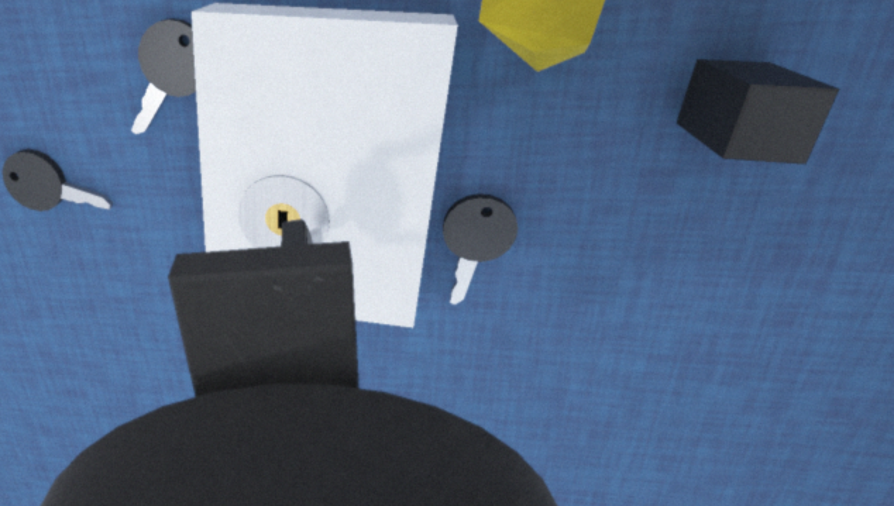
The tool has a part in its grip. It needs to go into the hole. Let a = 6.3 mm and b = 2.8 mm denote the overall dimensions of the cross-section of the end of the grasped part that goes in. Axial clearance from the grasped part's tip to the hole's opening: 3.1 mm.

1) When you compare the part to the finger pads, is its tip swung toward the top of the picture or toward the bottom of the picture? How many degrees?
Down, 11°
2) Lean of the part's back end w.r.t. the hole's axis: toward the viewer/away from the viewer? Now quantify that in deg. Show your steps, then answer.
Tip at (317, 230)
10 mm back along its center line: (313, 239)
If it were straight, that would be at (312, 245)
The difference has a component of 4.8 px toward the viewer
At about 2.79 px/mm, that's 4.8 / 2.79 = 1.7 mm
Its back end leans asin(1.7 / 10) = 10° that way, so its tip points away from the viewer
=> Toward, 10°
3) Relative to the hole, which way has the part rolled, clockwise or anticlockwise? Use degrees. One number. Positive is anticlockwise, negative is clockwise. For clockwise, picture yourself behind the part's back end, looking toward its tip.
15
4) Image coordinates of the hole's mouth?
(282, 219)
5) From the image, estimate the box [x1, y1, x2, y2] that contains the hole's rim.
[277, 210, 288, 229]
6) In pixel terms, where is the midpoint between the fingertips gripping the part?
(299, 271)
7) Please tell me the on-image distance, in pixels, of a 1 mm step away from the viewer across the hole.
2.6
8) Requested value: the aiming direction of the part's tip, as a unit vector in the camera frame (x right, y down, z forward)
[0.17, -0.29, 0.94]
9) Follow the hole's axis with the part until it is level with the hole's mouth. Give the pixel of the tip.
(319, 226)
